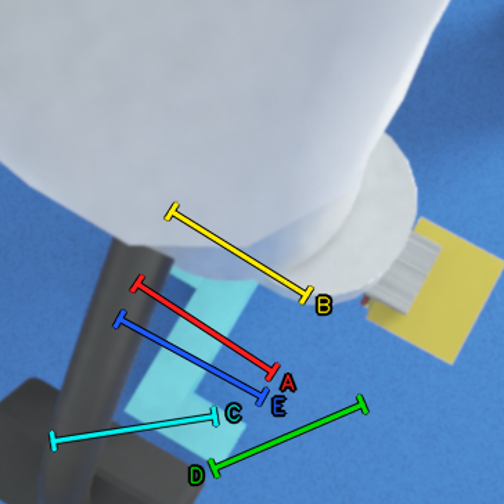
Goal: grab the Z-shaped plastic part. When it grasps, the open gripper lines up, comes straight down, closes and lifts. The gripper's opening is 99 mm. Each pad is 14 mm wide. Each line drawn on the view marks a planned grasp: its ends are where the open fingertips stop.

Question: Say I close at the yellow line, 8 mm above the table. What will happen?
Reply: It slips out as the fingers close.
